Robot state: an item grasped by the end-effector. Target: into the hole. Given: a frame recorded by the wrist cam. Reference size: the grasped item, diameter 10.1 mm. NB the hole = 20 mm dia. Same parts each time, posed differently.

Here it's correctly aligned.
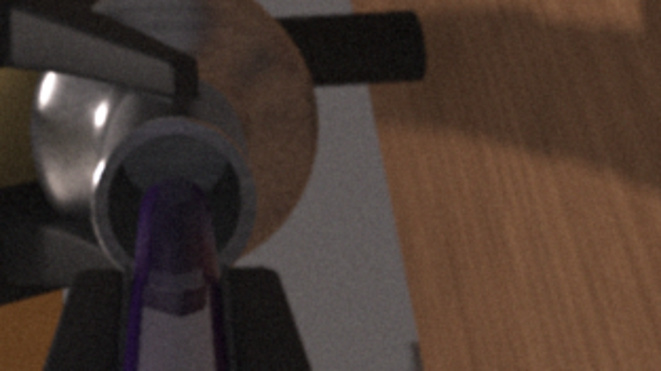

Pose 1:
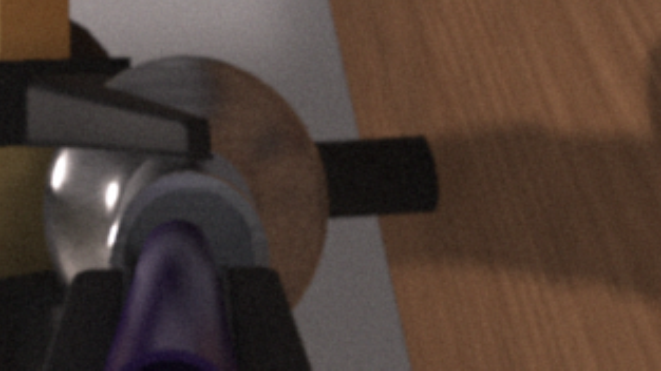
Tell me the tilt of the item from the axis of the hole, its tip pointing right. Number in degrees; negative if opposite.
1
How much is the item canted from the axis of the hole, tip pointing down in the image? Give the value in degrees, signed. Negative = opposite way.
5
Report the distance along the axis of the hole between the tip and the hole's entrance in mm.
Can't tell exactly when looking along the axis: about 0 to 14 mm. A look from the side would settle it.

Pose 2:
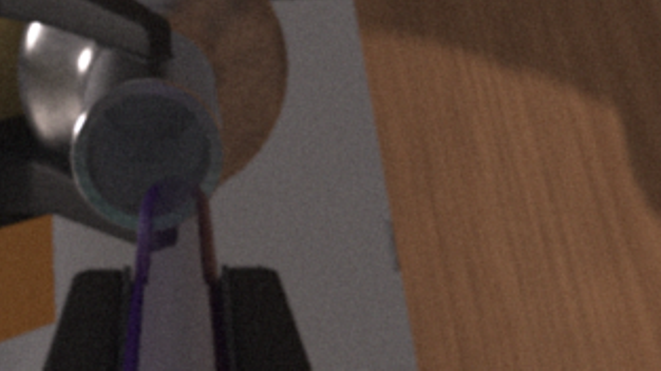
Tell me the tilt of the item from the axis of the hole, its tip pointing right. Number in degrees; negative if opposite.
0
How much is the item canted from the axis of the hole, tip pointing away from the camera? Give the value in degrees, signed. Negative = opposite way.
7
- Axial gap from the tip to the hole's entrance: 16 mm

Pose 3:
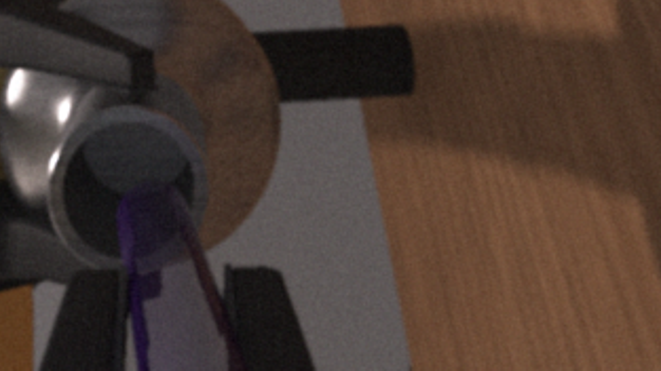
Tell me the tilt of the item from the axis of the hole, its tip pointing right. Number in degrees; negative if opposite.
-6
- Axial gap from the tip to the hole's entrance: 8 mm

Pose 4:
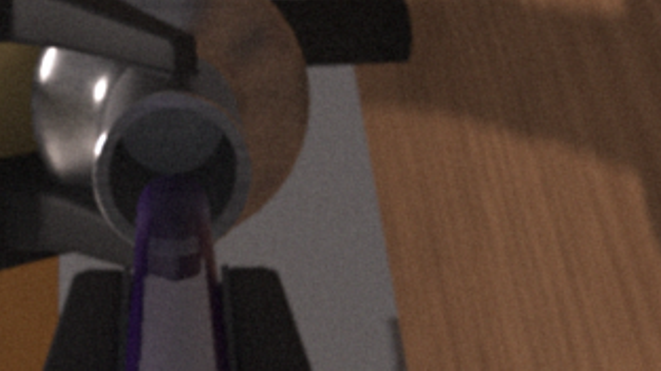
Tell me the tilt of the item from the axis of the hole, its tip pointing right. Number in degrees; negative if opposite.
0
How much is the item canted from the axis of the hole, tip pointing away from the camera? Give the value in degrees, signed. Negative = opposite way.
0
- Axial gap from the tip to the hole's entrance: 10 mm

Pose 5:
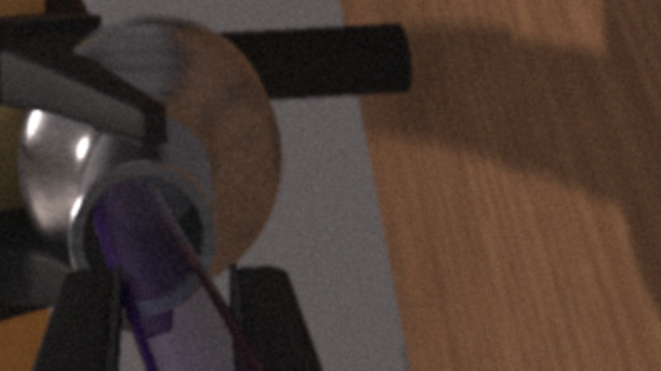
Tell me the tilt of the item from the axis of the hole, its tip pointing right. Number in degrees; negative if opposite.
-12
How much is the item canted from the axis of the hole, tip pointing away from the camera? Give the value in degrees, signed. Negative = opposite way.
2
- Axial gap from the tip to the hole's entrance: 21 mm

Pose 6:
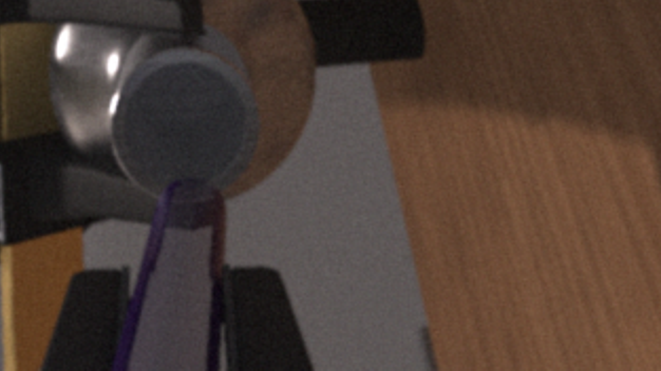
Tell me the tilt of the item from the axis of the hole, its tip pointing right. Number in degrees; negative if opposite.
5
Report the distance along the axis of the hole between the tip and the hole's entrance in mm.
Can't tell exactly when looking along the axis: about 6 to 22 mm. A look from the side would settle it.

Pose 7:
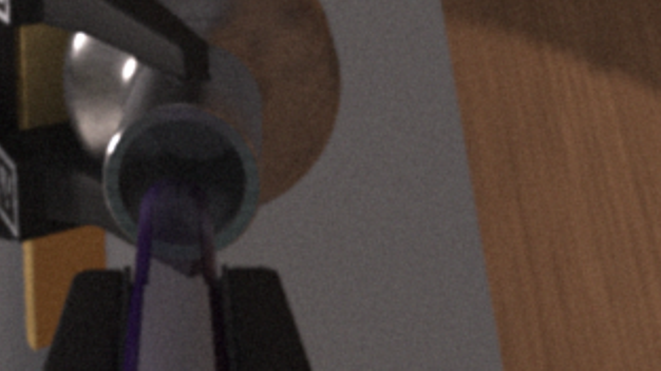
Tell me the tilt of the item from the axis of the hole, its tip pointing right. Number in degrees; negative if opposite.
-4
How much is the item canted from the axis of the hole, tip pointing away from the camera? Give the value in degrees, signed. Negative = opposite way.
9
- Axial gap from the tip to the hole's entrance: 11 mm
